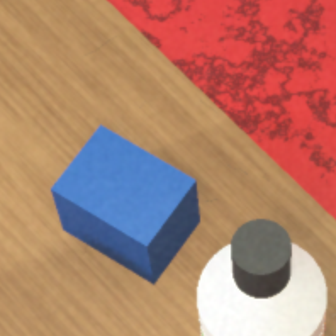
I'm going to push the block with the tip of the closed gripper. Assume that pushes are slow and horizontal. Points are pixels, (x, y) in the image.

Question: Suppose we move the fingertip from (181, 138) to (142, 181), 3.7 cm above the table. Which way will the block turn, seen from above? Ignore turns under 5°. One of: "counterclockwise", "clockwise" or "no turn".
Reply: no turn
